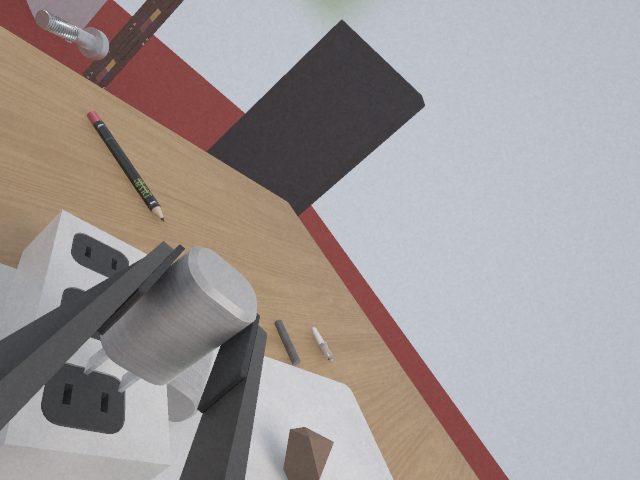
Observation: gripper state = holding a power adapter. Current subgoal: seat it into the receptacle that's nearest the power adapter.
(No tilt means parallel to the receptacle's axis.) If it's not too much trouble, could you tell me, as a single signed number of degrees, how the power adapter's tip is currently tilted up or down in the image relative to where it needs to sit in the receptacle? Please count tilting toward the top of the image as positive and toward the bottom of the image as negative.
+3°

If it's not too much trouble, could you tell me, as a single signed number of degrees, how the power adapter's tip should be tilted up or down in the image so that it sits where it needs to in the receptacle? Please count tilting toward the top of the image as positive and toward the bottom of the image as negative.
-3°

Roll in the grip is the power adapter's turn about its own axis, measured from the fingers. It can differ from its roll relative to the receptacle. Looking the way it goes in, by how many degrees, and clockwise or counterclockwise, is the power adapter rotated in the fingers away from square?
It's rotated 15° counterclockwise away from square.

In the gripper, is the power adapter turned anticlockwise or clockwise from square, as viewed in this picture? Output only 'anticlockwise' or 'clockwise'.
anticlockwise

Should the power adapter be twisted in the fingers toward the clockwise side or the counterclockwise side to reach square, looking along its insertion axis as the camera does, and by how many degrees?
the clockwise side, 15 degrees

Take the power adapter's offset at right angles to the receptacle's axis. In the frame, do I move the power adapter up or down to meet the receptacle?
down

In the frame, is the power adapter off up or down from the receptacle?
up

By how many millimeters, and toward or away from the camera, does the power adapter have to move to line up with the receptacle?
1.9 mm toward the camera.

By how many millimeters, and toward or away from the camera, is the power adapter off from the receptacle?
1.9 mm away from the camera.

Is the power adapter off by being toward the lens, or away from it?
Away from the lens, 1.9 mm.

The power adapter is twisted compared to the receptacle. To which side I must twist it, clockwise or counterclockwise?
Counterclockwise

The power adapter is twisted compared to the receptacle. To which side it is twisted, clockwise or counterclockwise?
Clockwise
